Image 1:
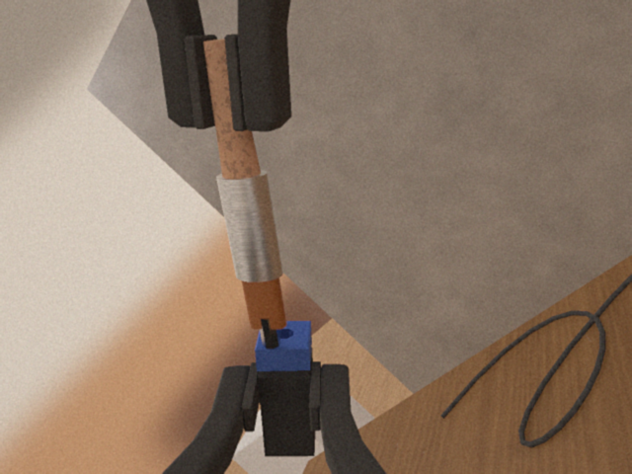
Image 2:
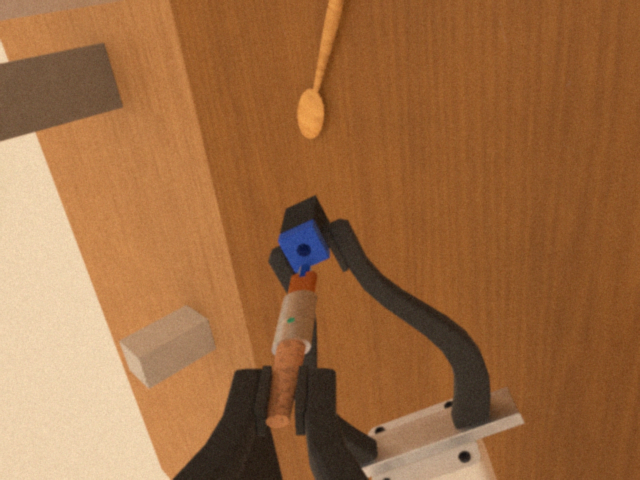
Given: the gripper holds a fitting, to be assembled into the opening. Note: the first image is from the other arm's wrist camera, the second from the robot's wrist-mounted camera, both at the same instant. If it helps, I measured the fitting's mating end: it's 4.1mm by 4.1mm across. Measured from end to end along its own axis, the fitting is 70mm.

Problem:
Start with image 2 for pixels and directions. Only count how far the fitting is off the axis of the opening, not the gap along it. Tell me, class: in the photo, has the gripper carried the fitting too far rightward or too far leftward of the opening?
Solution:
It has carried it too far rightward.

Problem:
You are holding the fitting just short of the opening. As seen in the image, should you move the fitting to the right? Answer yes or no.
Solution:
No

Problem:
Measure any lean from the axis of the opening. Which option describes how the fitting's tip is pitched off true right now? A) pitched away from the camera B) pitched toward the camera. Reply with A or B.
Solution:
B

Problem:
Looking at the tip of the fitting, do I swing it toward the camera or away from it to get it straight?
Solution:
Away

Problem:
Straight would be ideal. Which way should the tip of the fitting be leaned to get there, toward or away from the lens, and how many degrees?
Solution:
Away from the lens, 5°

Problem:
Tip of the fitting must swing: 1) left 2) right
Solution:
1

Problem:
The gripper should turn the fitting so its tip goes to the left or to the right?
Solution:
So the tip goes to the left.

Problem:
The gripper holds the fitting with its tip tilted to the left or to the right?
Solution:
The tip is tilted to the right.

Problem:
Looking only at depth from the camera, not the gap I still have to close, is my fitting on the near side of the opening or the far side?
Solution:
It's on the far side.

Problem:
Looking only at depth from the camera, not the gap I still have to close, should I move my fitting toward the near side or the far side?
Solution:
Toward the near side.

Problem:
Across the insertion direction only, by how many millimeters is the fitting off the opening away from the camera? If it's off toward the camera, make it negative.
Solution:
+6.5 mm
